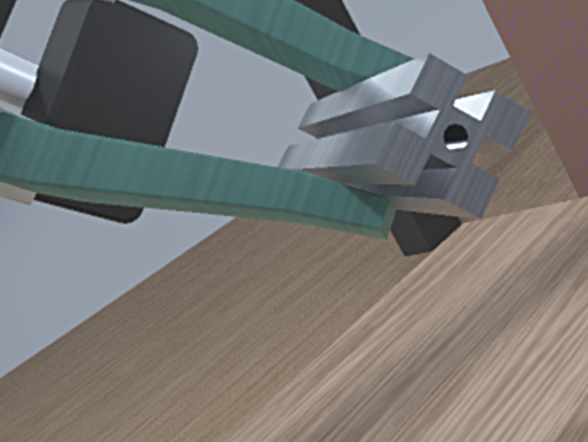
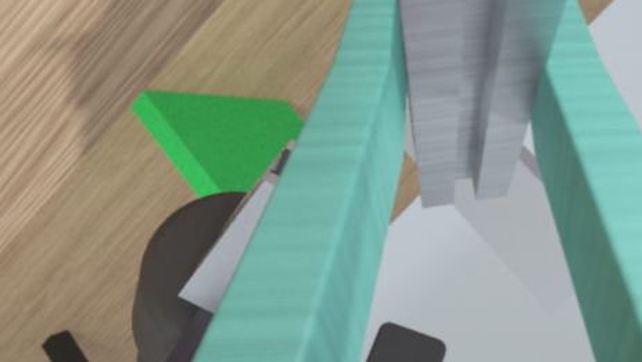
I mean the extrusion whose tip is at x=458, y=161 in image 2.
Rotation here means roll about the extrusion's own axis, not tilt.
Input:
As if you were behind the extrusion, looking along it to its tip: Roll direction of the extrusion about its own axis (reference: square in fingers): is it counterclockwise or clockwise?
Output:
Counterclockwise
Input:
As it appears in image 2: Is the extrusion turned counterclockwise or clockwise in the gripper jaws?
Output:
Counterclockwise
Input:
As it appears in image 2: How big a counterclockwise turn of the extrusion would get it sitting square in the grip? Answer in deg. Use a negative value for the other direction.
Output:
-7.3
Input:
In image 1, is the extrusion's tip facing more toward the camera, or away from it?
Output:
Toward
